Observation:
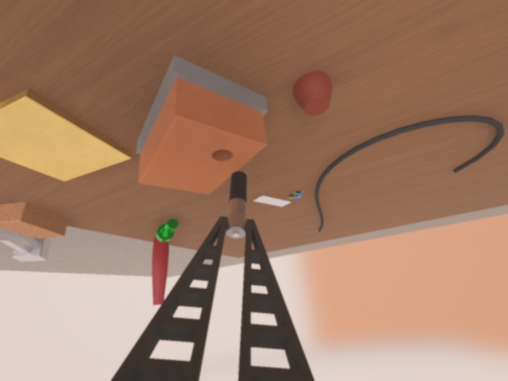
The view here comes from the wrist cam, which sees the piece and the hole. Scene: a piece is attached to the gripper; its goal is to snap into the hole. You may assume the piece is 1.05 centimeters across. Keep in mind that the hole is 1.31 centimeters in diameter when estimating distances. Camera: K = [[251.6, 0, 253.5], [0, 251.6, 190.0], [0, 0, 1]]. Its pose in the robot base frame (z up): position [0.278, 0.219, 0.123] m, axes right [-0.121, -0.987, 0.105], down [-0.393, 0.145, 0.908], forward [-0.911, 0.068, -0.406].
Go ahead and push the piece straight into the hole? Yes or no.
No. Swing the piece's rear end 6.1 degrees right and 20.2 degrees away from the camera, pivoting on its tip. Move the piece 9.4 mm left and 12.7 mm toward the camera. Then slide it straight in.

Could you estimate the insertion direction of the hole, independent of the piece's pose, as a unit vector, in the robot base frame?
[0.00, 0.00, -1.00]

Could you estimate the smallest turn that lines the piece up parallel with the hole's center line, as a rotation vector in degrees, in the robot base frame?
[3, -21, 0]

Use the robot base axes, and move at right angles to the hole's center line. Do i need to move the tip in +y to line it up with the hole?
Yes

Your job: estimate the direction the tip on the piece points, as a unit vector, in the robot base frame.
[-0.36, -0.05, -0.93]

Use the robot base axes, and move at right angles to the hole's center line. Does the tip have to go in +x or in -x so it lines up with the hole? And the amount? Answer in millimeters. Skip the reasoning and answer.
+x, 14.1 mm

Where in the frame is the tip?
[238, 176]

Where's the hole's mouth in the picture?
[222, 155]

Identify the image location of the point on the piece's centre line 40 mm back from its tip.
[236, 227]

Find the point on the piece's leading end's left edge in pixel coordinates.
[231, 176]

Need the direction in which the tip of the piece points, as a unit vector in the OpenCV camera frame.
[-0.01, -0.71, 0.70]

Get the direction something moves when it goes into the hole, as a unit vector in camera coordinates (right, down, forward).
[-0.11, -0.91, 0.41]

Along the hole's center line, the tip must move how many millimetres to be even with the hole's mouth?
8.8 mm

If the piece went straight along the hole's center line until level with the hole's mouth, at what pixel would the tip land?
[237, 164]

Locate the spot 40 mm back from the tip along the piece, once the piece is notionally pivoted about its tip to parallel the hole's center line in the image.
[244, 237]
